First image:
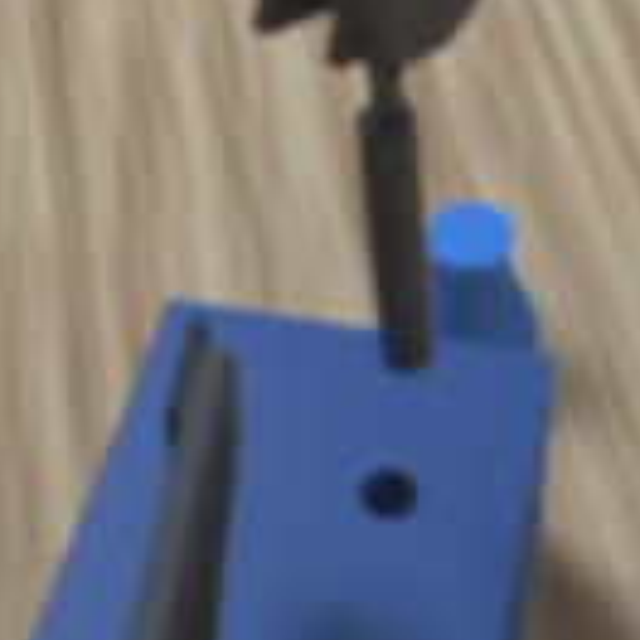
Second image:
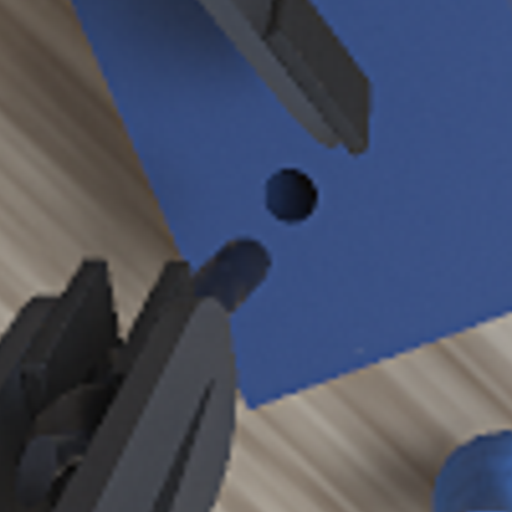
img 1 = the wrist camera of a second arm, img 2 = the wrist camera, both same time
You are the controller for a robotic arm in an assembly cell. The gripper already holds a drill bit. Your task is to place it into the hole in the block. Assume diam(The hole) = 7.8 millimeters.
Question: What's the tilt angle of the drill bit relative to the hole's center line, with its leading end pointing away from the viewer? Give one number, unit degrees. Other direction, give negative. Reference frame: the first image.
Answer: -2
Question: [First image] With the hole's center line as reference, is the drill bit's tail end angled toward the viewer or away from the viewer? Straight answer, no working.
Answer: away
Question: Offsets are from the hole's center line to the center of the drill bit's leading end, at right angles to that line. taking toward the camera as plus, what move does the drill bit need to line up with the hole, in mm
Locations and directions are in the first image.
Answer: +3.6 mm
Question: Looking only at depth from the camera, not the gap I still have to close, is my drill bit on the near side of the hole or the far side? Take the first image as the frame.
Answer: It's on the far side.
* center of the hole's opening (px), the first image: [389, 493]
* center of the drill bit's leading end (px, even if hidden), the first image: [408, 358]
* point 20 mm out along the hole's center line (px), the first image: [384, 403]
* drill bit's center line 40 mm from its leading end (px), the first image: [384, 112]
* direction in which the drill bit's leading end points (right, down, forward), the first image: [0.06, 0.68, 0.73]
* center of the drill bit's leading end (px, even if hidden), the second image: [245, 261]
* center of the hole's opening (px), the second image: [289, 196]
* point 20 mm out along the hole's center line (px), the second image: [255, 220]
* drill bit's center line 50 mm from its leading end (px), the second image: [150, 356]
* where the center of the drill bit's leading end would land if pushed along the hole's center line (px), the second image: [287, 228]
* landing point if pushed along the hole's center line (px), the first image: [411, 470]
